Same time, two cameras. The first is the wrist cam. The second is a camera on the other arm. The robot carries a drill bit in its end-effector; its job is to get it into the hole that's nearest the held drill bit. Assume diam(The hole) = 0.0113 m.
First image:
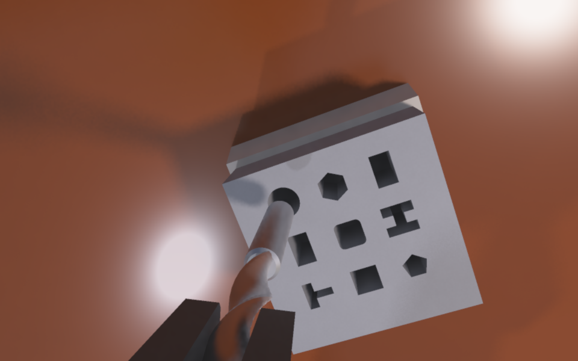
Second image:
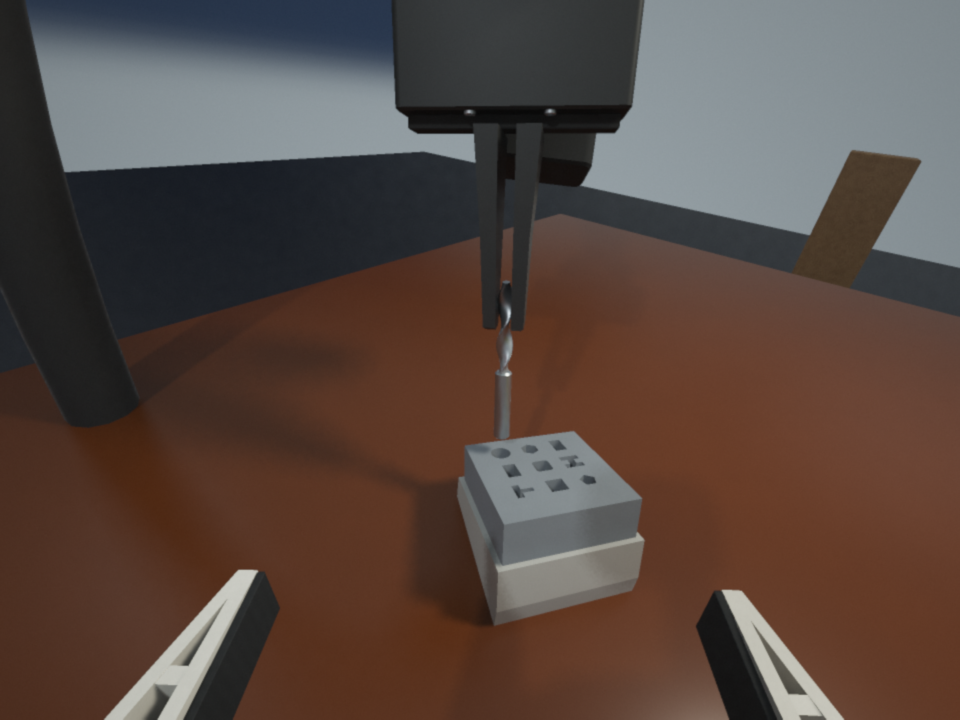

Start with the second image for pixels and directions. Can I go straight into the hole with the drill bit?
Yes. It's lined up and straight, so guide it straight in.
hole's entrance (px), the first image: (283,203)
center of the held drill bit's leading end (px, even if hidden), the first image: (280,213)
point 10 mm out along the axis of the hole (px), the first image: (280,212)
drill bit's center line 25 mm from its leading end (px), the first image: (269,243)
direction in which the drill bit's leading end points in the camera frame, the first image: [0.10, -0.26, 0.96]
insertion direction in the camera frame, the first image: [0.09, -0.26, 0.96]
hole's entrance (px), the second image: (500,453)
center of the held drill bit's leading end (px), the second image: (501,436)
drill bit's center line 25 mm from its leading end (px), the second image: (502,395)
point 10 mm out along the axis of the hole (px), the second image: (501,437)
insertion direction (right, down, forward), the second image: [-0.02, 0.95, 0.32]
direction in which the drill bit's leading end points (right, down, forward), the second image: [-0.02, 0.95, 0.32]
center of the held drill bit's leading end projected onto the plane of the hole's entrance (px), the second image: (500,453)
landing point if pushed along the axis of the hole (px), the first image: (283,203)
